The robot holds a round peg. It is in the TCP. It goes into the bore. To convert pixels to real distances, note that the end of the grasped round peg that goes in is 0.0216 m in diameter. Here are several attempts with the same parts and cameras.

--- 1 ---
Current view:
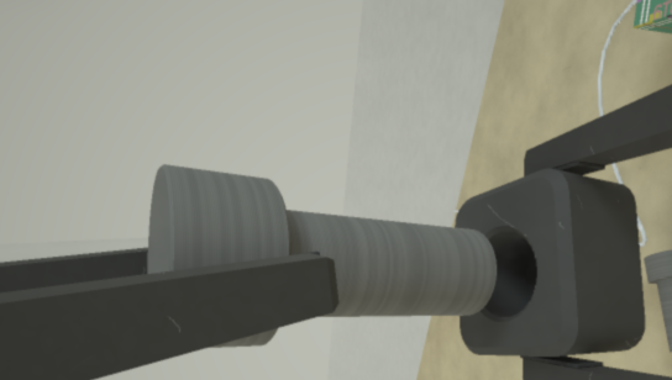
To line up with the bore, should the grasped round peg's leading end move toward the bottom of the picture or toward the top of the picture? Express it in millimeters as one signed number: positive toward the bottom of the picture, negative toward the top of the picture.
0.0

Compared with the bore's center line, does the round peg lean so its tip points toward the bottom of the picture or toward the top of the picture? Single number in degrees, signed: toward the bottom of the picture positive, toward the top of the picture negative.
0

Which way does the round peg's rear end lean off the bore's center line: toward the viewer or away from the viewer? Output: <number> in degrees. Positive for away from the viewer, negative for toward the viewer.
0
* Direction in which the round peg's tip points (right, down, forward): [0.85, 0.01, 0.52]

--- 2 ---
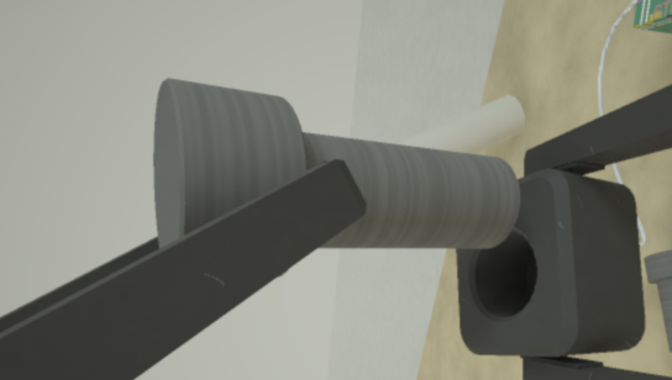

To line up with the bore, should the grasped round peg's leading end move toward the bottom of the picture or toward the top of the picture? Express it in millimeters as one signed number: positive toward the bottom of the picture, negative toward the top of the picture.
17.2

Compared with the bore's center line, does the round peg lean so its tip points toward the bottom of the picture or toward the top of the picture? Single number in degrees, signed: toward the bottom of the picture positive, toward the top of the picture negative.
-4
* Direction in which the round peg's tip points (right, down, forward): [0.85, -0.05, 0.52]

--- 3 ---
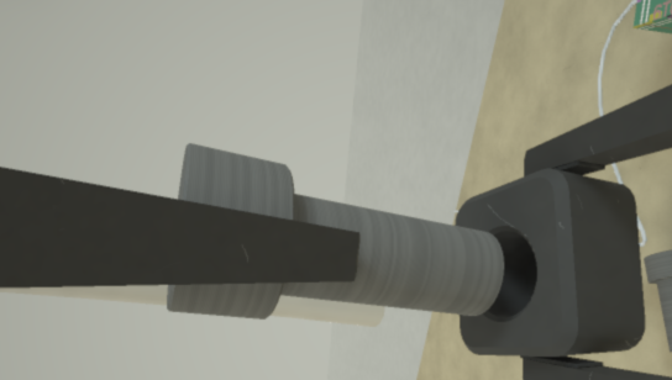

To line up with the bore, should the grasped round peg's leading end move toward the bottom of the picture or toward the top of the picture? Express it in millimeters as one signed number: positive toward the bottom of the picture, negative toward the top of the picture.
-0.2

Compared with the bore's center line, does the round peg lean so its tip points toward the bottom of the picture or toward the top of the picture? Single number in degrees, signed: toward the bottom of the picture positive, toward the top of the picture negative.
5

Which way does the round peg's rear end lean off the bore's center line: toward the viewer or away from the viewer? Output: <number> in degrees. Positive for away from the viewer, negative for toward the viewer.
6
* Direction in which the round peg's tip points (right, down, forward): [0.89, 0.11, 0.43]

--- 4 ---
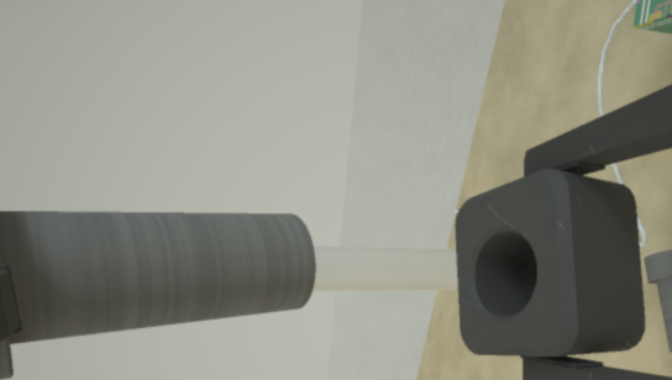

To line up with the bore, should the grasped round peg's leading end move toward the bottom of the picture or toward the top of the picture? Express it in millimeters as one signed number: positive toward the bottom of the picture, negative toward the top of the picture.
0.5

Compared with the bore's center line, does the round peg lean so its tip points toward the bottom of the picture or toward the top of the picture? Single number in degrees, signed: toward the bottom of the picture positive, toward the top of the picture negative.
-6

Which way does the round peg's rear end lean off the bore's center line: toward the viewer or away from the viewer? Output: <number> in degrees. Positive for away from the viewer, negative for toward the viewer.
-7
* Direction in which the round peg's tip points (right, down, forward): [0.78, -0.09, 0.61]

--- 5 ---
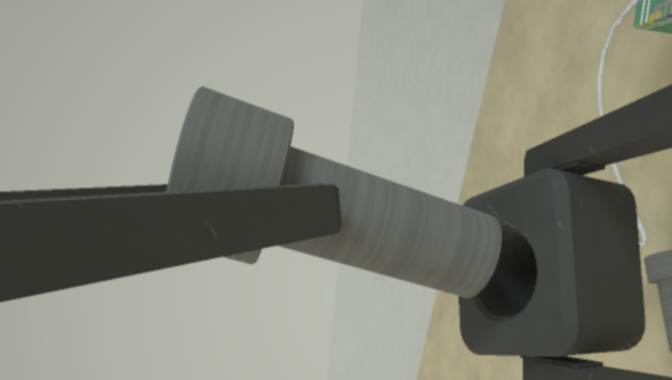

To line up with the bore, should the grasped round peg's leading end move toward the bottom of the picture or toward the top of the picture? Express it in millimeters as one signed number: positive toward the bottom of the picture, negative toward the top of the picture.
4.2

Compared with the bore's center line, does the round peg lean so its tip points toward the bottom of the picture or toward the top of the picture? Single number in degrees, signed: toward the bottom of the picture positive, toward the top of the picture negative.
12

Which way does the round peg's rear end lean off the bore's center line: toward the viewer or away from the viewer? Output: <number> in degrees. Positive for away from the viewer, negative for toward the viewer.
13
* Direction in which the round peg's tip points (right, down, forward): [0.91, 0.24, 0.33]

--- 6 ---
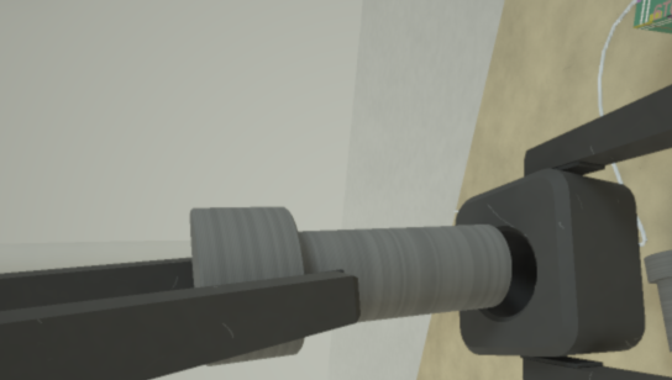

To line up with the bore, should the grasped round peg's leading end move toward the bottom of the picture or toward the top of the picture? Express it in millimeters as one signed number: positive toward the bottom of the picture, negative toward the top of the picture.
1.9

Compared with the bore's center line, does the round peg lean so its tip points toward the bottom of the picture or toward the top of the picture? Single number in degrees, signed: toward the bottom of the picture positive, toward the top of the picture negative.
-6

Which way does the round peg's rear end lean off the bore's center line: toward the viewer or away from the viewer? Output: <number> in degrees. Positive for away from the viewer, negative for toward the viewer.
8
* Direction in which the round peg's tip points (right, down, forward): [0.91, -0.09, 0.40]

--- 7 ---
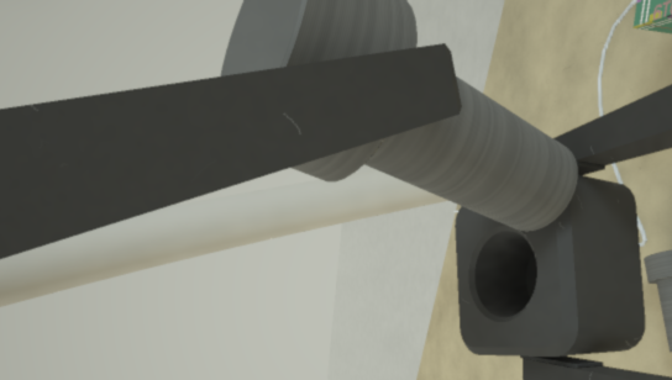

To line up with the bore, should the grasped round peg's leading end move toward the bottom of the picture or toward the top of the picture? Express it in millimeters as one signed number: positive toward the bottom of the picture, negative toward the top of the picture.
22.3

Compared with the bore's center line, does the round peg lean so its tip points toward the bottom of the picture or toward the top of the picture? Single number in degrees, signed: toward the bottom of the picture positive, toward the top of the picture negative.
11

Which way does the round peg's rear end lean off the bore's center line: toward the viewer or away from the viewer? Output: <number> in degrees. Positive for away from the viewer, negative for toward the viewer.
-4
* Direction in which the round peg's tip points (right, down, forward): [0.78, 0.18, 0.60]

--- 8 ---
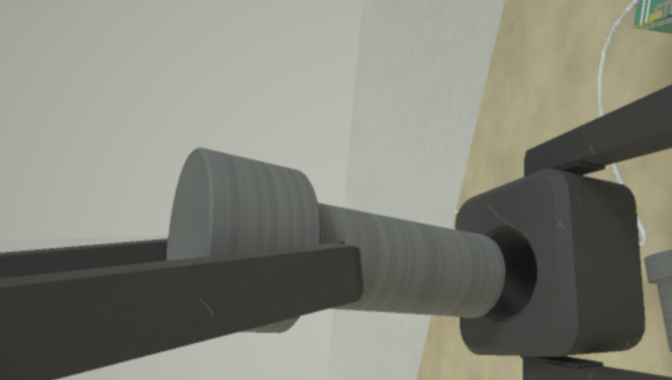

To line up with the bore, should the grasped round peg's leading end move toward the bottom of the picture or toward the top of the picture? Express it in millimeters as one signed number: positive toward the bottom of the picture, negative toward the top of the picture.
-0.9

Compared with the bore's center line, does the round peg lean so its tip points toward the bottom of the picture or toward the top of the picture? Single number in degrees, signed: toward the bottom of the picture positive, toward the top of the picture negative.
4

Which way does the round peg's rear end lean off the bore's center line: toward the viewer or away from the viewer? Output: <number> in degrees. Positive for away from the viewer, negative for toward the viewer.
-3
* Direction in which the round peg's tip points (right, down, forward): [0.82, 0.07, 0.57]
